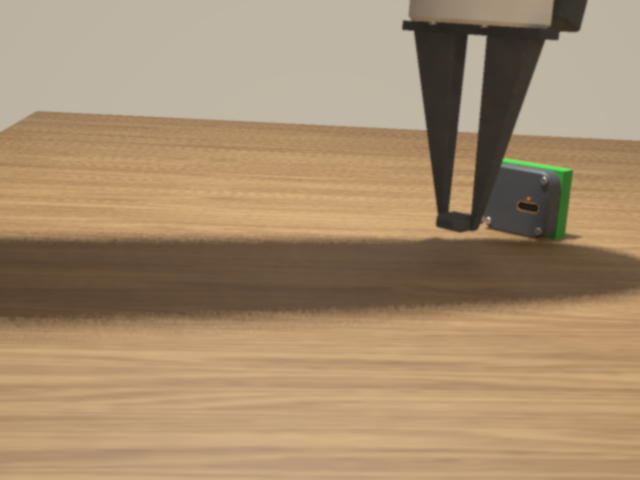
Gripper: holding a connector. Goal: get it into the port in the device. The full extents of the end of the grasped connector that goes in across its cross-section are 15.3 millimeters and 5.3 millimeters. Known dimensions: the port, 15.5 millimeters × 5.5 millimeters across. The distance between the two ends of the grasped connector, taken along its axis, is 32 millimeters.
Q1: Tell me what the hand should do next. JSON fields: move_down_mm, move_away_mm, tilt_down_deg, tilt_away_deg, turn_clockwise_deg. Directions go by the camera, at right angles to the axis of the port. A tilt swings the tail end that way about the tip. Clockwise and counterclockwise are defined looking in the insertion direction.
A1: {"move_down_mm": 0.0, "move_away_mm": 0.1, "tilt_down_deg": 0, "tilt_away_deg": 0, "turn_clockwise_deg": 0}

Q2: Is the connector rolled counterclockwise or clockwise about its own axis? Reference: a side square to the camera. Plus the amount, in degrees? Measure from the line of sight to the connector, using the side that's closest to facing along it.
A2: 21° clockwise

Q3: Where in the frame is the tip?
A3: (474, 218)

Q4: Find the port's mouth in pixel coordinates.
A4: (527, 207)

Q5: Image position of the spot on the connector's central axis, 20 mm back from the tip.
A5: (455, 222)

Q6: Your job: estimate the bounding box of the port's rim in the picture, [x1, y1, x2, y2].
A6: [517, 201, 538, 212]

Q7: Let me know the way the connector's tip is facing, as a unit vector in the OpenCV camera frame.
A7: [0.67, -0.13, 0.73]

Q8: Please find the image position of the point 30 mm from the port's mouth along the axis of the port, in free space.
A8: (504, 211)

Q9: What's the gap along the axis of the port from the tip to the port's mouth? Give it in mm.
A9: 66 mm

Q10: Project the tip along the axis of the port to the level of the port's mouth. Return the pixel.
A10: (528, 207)

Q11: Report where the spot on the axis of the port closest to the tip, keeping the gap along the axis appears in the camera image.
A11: (473, 218)
